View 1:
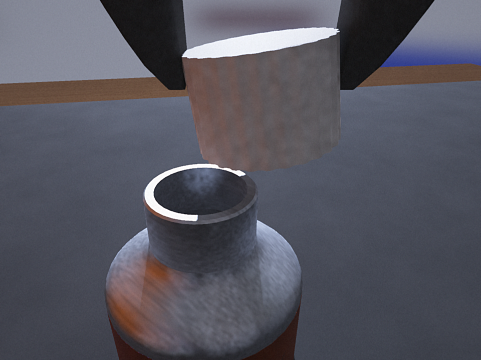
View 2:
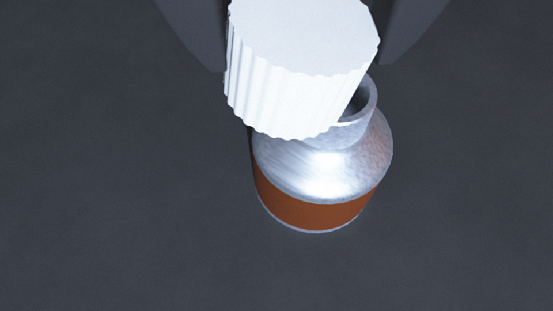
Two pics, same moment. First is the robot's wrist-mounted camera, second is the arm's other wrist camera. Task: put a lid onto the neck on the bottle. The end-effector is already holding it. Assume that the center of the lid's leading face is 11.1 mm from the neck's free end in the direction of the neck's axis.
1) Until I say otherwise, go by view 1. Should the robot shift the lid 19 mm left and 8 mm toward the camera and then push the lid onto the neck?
Not yet. Tilt the lid's top 9° right, pivoting on its bottom. Then make that move, and slide it straight on.
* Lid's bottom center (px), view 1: x=268, y=139
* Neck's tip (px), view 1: x=200, y=188
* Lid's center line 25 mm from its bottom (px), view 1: x=258, y=47
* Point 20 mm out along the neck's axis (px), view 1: x=197, y=119
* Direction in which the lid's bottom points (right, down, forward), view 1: [0.15, 0.88, 0.45]
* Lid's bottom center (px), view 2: x=285, y=88
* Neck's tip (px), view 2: x=333, y=89
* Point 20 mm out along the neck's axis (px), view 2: x=344, y=45
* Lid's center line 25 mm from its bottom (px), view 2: x=304, y=23
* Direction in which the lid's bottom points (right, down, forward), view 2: [-0.17, 0.50, 0.85]
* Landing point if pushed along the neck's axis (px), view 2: x=283, y=109
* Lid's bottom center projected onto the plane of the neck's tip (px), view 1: x=266, y=174
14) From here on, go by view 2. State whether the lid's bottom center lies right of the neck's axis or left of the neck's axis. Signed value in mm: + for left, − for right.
+16
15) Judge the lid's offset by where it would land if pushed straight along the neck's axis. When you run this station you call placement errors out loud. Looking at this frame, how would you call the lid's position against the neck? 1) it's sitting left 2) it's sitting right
1
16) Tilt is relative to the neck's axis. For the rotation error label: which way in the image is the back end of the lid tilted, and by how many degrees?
Right, 9°
